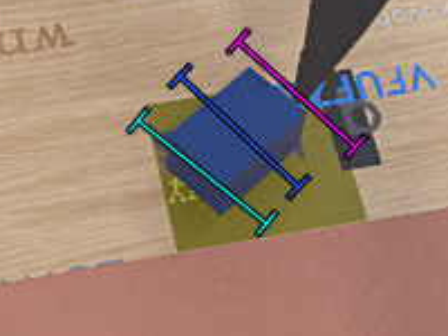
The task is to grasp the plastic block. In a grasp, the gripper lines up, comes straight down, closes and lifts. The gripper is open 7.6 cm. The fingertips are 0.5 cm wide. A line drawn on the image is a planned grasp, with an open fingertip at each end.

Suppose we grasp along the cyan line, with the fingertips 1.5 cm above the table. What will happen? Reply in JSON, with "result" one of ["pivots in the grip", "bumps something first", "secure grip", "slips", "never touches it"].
{"result": "secure grip"}
